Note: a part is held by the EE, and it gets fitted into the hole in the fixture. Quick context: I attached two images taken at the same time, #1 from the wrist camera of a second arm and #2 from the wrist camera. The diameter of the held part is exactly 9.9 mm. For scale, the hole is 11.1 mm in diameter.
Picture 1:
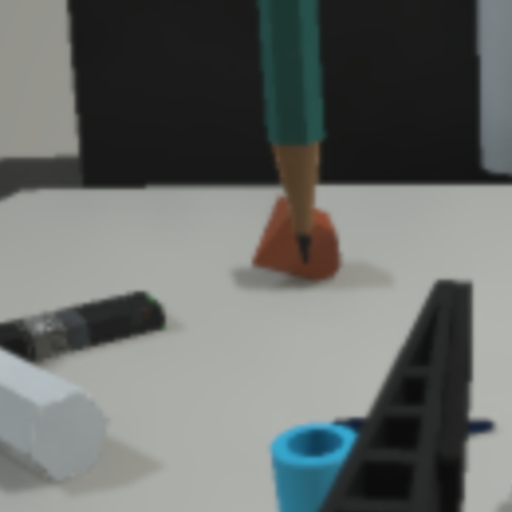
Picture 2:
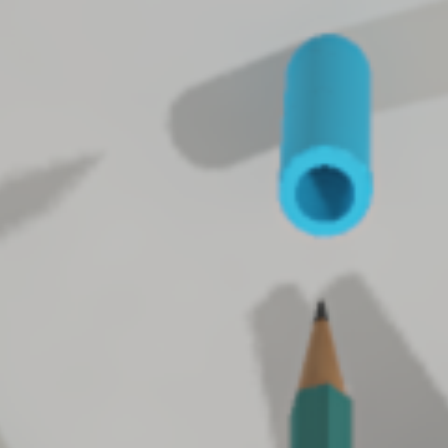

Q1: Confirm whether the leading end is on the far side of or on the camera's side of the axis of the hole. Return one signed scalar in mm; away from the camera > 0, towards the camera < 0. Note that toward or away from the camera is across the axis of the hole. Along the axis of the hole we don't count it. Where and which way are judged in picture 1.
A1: 3.1
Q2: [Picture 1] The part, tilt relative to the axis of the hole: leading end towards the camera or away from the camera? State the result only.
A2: Away
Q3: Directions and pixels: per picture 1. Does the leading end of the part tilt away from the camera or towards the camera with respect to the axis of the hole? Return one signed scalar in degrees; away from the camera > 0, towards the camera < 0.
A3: 4
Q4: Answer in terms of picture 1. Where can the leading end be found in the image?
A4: (305, 262)
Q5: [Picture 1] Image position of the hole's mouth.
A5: (315, 442)
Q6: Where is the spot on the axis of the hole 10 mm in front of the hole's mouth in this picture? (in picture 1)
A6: (310, 396)
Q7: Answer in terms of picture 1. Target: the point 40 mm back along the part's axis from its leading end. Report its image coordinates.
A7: (289, 42)
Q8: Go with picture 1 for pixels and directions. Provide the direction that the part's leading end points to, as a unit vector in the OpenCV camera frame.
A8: [0.01, 0.94, 0.33]
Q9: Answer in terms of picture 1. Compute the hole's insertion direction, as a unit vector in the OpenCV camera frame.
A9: [0.02, 0.96, 0.26]
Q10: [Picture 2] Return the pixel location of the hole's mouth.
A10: (325, 194)
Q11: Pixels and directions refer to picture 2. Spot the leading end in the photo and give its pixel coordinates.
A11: (321, 302)
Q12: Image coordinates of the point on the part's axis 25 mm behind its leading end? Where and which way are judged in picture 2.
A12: (320, 417)
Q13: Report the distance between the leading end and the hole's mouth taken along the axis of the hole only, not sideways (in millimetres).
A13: 35.4 mm
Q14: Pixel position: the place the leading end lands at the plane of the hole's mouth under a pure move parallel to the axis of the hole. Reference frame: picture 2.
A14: (325, 176)
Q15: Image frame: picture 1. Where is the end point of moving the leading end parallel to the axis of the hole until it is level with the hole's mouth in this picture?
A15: (321, 434)
